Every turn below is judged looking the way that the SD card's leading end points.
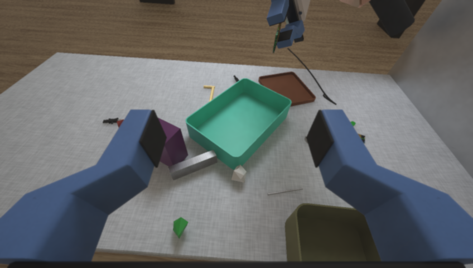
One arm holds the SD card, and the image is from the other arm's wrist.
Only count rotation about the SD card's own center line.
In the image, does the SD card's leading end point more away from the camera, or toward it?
Toward
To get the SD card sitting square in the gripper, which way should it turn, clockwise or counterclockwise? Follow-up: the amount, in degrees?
28° clockwise
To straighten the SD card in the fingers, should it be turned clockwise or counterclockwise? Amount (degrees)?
28° clockwise
